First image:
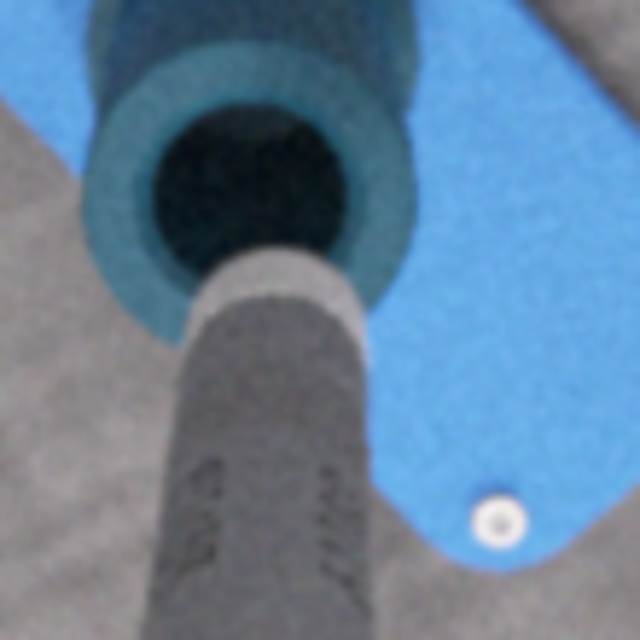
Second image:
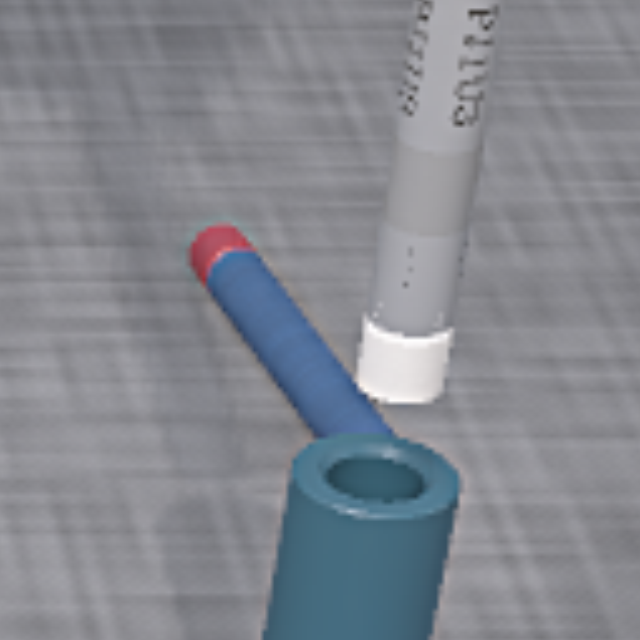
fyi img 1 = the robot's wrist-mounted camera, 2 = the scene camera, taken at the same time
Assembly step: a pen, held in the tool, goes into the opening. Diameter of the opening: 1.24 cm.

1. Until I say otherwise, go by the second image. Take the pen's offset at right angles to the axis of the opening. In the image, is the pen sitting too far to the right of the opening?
Yes

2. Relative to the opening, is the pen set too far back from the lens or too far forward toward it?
Too far forward toward the lens, 4 mm.

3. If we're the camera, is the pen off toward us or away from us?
toward us
